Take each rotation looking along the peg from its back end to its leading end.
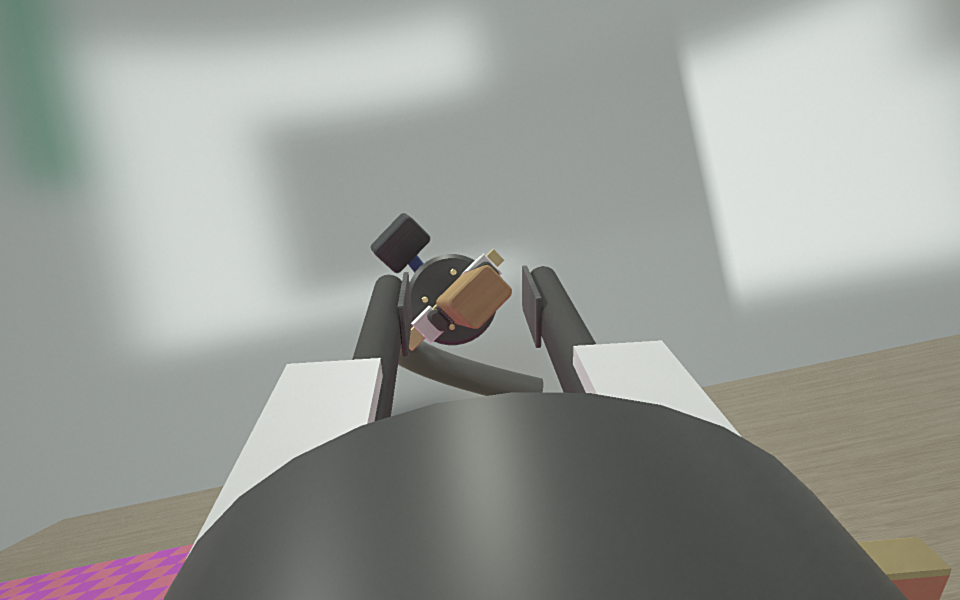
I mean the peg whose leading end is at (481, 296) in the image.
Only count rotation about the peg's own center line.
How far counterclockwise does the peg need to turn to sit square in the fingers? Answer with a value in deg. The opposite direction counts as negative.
-0.1
